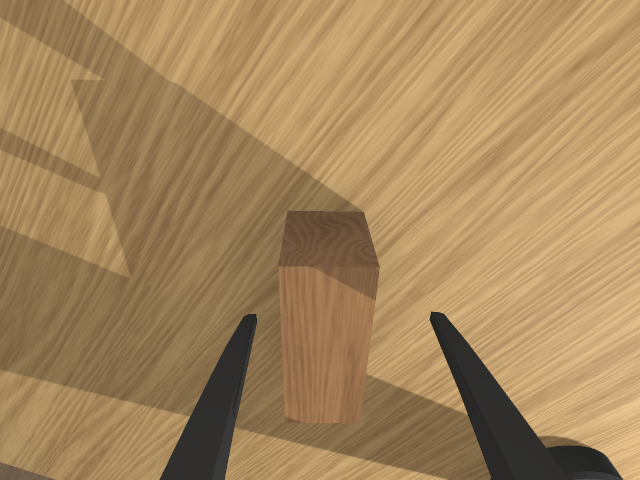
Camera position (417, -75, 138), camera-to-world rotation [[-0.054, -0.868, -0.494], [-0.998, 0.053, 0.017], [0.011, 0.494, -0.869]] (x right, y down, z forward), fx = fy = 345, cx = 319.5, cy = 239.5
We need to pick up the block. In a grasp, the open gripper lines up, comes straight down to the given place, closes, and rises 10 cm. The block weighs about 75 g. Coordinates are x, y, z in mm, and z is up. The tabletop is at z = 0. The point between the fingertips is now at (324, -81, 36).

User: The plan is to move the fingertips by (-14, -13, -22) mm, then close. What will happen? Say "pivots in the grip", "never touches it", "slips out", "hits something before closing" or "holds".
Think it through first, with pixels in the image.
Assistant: Open fingertips: (296, 305) and (442, 304)
Their height above the table: 13 mm
Way in: a finger hits the block at (291, 360).
Answer: hits something before closing
